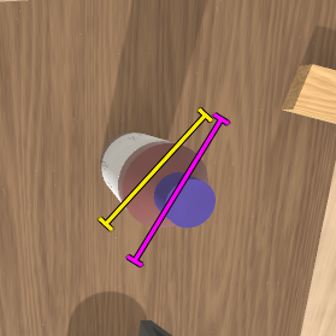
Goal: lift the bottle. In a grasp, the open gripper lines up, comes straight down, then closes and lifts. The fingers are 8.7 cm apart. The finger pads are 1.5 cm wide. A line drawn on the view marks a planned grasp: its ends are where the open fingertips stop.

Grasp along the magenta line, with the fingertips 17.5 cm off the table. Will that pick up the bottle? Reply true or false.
false
